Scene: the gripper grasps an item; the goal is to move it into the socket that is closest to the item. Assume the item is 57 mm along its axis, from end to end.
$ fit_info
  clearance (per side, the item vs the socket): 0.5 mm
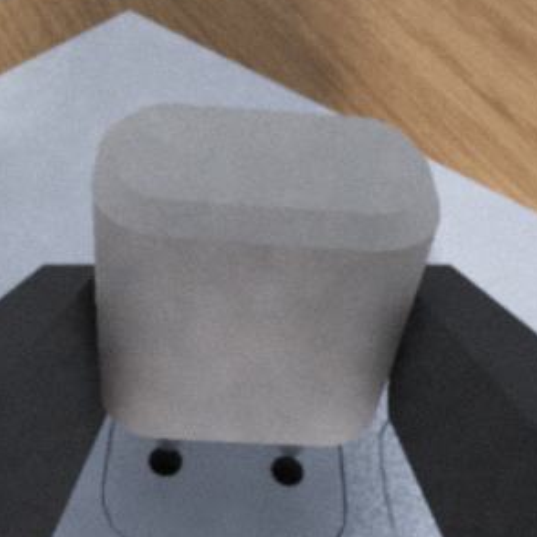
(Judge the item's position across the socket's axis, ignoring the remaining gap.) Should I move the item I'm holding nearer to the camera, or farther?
I should move it nearer.

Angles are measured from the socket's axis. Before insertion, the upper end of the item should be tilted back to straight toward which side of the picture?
Right

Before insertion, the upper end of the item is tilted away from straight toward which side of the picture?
Left
